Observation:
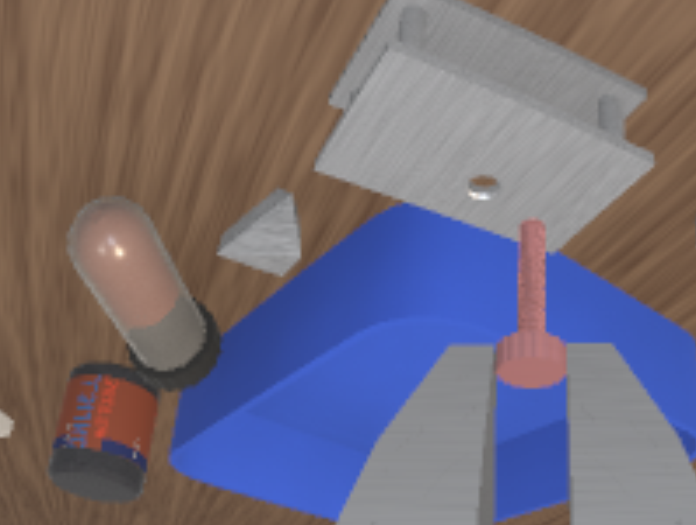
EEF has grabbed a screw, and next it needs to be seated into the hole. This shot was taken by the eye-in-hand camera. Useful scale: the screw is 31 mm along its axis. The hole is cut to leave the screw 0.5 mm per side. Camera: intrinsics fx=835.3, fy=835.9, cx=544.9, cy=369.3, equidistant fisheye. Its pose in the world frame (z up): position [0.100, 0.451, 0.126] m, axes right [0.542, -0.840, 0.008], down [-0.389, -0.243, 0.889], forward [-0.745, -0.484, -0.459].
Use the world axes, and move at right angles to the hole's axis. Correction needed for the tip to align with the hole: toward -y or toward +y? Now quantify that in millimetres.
+y, 7.6 mm

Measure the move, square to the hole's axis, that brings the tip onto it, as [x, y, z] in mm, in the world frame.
[-5.6, 7.6, 0.0]

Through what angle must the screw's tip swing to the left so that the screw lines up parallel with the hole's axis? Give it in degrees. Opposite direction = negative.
0

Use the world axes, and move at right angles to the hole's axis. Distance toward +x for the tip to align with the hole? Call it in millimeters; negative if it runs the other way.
-5.6

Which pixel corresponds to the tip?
[532, 225]

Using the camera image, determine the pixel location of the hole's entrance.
[483, 187]

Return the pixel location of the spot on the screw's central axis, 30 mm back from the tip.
[531, 368]

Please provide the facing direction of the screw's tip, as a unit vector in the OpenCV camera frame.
[0.00, -0.89, 0.46]

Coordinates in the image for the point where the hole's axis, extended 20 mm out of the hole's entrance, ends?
[480, 272]

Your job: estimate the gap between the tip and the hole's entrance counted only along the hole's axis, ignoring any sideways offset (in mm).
10.0 mm

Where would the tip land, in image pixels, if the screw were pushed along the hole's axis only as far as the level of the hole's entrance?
[532, 185]
